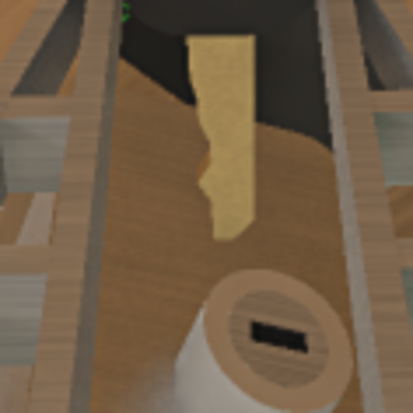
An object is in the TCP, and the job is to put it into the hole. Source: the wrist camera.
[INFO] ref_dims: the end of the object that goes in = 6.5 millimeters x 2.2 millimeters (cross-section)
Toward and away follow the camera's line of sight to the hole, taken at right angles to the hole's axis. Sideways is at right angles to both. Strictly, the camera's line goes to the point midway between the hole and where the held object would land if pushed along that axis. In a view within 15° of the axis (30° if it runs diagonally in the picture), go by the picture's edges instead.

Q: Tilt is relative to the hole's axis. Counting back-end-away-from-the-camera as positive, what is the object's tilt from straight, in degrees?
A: -8.6 degrees
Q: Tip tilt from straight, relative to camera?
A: 8.6° away from the camera.
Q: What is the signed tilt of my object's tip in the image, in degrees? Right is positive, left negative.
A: 18.2°
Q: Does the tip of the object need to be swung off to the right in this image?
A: No.
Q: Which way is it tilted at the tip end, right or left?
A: right
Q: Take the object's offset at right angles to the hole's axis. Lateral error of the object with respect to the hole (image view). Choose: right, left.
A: Left
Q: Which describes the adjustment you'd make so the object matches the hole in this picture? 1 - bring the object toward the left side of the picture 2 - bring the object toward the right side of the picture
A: 2
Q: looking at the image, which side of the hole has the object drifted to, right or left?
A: left
